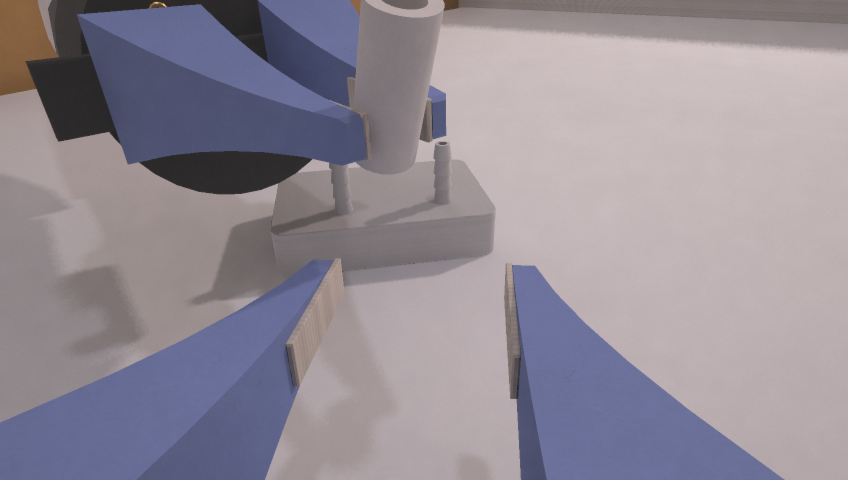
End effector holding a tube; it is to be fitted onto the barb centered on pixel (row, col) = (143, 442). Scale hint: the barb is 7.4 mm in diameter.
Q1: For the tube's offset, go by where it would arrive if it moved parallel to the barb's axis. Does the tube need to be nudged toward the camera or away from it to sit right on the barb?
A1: Away from it
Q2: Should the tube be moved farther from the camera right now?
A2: Yes
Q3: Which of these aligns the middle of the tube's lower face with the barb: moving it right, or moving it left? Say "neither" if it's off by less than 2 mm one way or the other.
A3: Right
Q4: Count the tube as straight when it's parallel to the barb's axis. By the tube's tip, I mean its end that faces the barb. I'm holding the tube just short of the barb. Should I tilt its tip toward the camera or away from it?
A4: Toward the camera.
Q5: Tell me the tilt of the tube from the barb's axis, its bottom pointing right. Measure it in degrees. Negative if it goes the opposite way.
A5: -10
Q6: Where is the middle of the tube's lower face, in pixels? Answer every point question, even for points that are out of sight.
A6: (383, 154)
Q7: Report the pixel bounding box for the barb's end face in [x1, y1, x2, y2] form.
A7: [435, 140, 449, 145]
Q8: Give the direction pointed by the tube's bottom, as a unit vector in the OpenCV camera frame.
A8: [-0.15, 0.67, 0.73]
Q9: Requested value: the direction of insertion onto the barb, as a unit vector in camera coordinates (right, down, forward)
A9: [0.03, 0.86, 0.51]
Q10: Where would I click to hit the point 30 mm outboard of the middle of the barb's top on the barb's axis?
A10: (442, 62)
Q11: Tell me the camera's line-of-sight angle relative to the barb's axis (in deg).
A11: 71
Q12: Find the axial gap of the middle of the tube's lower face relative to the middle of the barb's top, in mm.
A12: 31
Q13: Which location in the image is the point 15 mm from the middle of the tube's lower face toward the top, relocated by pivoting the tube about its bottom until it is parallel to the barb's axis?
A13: (378, 75)
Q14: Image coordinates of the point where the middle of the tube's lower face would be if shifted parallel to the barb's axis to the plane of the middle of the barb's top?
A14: (391, 281)
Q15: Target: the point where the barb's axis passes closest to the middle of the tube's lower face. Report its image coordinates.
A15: (442, 60)
